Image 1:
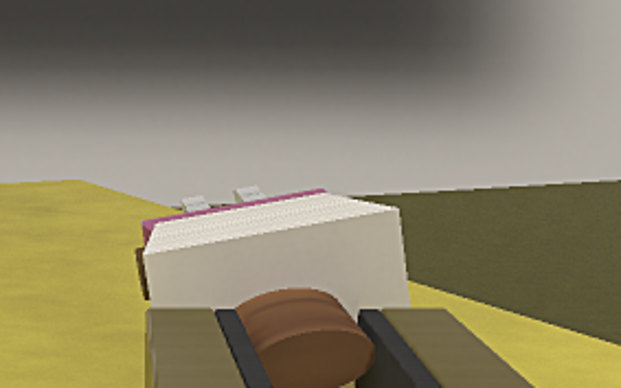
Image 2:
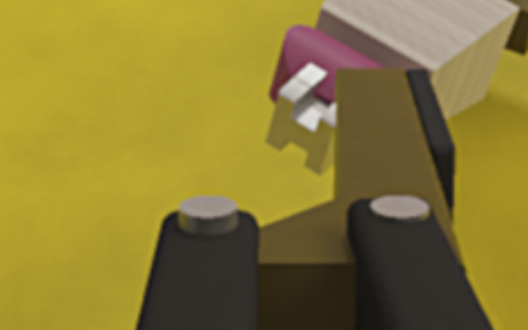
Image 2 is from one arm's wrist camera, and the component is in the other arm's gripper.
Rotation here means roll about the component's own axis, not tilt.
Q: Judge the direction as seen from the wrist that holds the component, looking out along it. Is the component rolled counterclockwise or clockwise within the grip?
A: Counterclockwise
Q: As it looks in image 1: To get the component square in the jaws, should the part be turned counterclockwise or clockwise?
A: Clockwise
